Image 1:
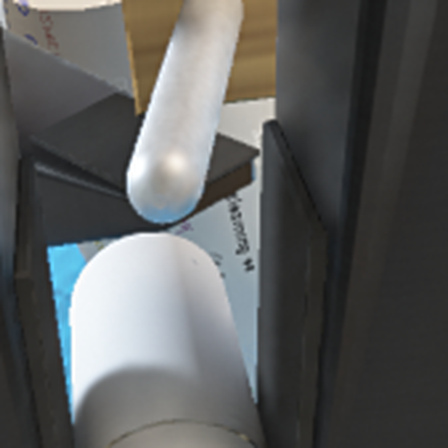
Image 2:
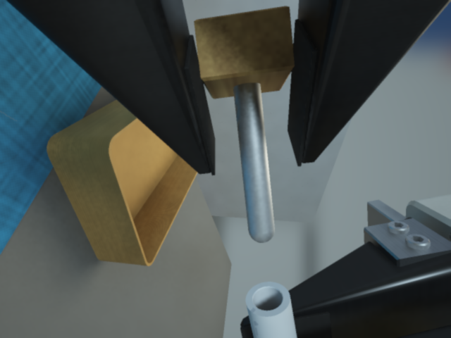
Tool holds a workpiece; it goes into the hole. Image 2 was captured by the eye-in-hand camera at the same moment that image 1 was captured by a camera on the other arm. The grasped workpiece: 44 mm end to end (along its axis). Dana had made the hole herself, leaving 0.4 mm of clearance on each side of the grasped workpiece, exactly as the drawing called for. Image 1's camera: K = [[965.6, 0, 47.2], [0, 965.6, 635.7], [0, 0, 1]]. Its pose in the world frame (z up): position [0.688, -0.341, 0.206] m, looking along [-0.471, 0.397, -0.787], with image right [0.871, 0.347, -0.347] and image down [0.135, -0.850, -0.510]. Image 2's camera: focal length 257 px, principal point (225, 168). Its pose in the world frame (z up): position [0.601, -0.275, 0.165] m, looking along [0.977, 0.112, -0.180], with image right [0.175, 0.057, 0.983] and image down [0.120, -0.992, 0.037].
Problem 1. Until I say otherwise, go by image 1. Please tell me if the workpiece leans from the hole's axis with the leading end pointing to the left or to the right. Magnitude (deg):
Left, 13 deg
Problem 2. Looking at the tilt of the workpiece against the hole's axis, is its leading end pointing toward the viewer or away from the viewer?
Away
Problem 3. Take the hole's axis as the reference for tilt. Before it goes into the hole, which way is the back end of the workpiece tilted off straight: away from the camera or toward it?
The back end is tilted 4° toward the camera.
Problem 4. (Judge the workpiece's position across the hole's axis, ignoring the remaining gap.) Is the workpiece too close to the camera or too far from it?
Too close
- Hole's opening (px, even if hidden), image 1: (147, 309)
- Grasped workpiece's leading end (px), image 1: (159, 201)
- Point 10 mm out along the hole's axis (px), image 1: (138, 241)
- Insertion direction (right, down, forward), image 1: [-0.01, 0.72, -0.70]
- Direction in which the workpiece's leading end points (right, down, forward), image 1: [-0.21, 0.78, -0.58]
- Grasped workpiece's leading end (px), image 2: (262, 241)
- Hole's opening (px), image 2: (267, 297)
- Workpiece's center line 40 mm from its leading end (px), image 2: (243, 52)
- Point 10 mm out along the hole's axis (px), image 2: (260, 260)
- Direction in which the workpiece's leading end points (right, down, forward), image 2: [0.11, 0.99, 0.06]
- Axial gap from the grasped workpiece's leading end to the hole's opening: 13.0 mm
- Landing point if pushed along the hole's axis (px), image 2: (272, 290)
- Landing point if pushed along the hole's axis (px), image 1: (175, 285)
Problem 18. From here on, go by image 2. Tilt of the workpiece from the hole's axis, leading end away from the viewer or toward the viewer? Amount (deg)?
Toward, 13 deg
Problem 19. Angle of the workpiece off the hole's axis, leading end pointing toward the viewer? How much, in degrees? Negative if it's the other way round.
13
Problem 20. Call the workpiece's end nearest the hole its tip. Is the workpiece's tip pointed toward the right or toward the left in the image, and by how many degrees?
Toward the left, 5°
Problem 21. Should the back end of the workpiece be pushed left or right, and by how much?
Left, 5°
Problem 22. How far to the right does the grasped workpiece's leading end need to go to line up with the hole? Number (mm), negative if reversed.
-1.3
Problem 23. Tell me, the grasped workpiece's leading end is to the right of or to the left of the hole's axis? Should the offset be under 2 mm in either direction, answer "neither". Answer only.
neither
